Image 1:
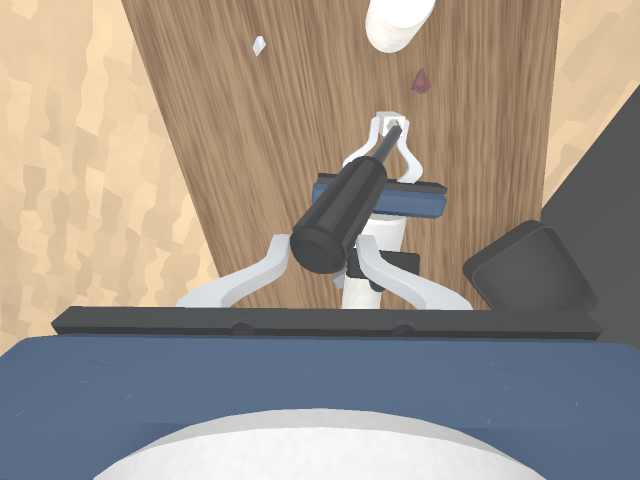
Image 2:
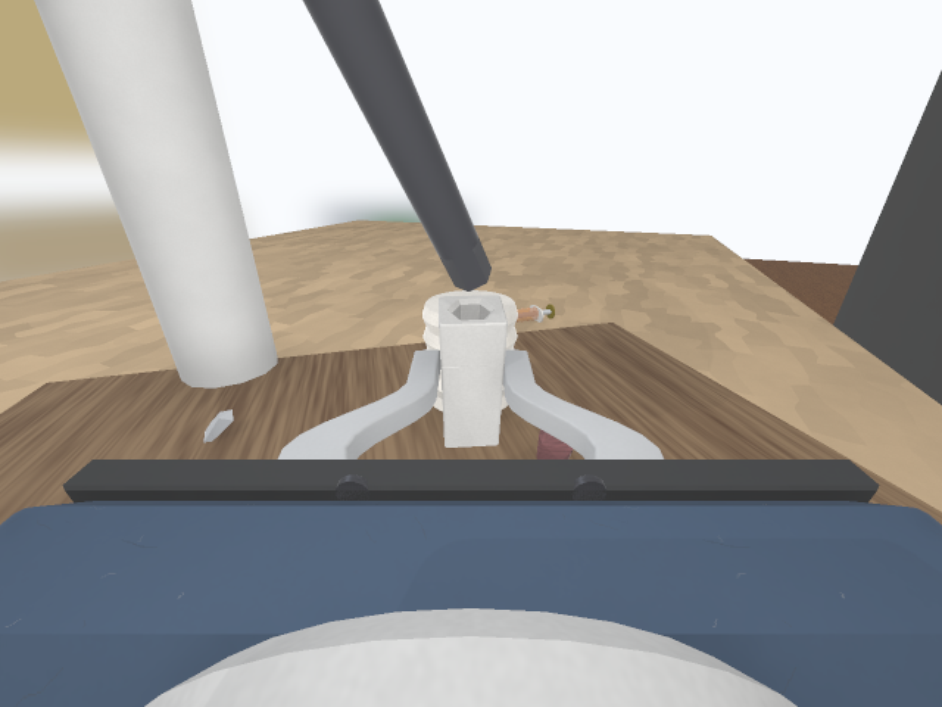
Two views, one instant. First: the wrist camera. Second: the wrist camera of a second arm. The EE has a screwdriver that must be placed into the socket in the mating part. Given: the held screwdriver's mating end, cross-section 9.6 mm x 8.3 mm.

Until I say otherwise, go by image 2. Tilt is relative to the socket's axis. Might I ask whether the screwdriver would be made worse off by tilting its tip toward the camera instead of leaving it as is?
No

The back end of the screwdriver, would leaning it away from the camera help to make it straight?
Yes

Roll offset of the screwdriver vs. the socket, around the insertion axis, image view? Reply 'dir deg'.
ccw 8

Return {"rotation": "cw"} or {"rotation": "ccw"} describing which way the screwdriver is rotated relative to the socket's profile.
{"rotation": "ccw"}

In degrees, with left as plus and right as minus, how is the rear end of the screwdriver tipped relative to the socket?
+22°

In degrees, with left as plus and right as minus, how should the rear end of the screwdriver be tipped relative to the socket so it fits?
-22°

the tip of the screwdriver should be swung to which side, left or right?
left

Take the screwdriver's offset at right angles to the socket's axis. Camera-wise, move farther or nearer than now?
Farther
